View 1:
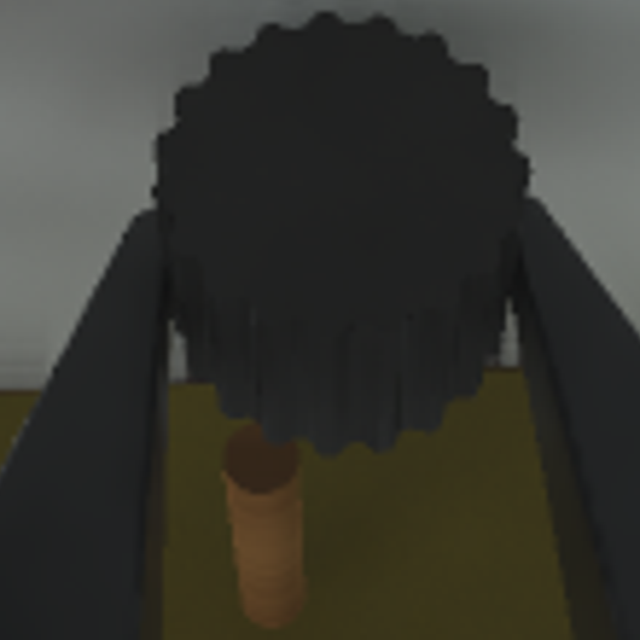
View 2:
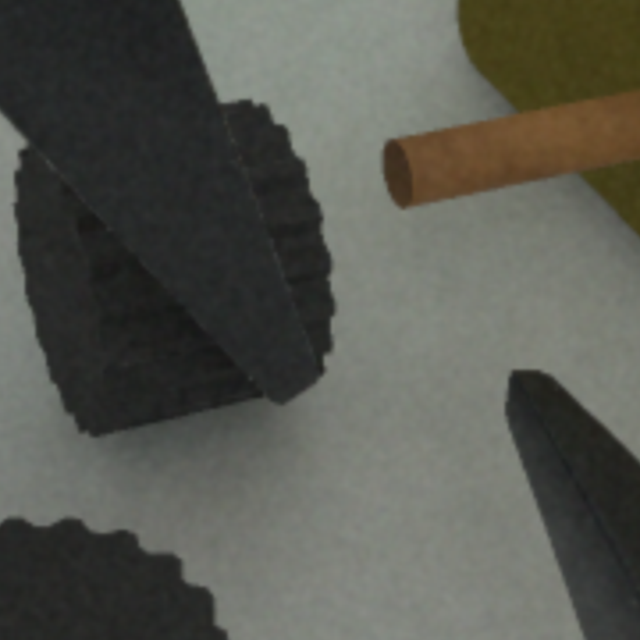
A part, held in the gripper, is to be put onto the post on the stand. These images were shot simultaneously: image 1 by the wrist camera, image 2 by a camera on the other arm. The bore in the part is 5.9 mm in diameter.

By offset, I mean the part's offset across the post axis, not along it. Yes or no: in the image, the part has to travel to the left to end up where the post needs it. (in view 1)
Yes

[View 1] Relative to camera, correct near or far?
Near

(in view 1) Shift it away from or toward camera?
Toward

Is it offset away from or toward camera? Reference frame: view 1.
Away
